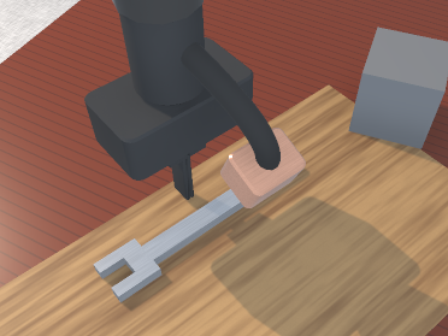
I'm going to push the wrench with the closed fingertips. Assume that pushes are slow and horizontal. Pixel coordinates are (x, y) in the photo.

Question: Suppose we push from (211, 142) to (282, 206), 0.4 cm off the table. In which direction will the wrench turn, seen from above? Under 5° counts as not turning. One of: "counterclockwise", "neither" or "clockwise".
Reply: clockwise
